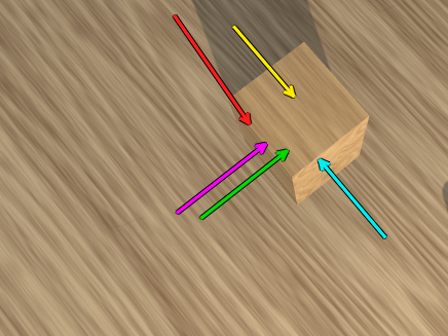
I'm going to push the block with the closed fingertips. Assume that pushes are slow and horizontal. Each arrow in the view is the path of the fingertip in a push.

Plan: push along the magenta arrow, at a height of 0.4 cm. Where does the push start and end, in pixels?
From (177, 212) to (265, 144)

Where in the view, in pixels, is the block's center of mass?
(300, 130)

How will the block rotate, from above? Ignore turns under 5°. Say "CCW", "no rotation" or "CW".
CW
